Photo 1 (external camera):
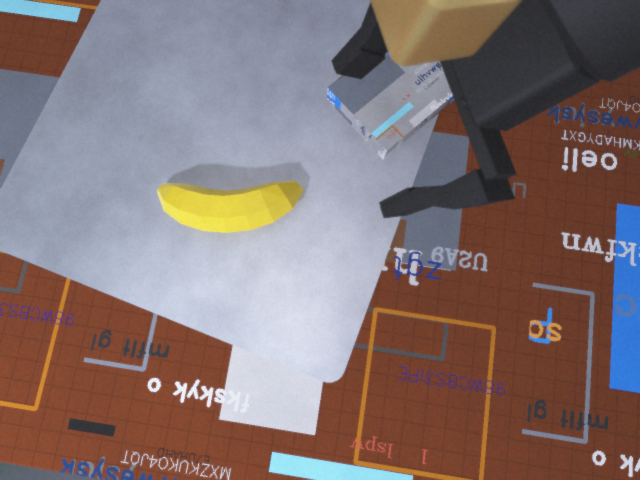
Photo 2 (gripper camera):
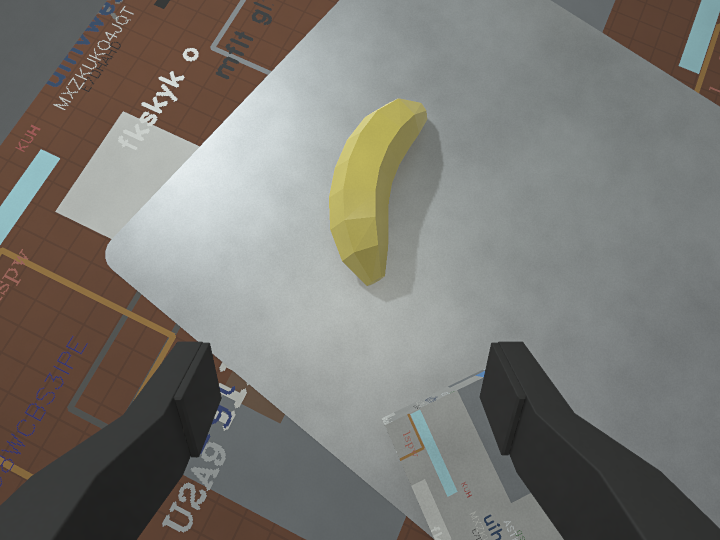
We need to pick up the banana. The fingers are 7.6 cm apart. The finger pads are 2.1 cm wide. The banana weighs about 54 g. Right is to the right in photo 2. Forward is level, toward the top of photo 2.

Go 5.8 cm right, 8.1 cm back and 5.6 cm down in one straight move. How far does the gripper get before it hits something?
All the way
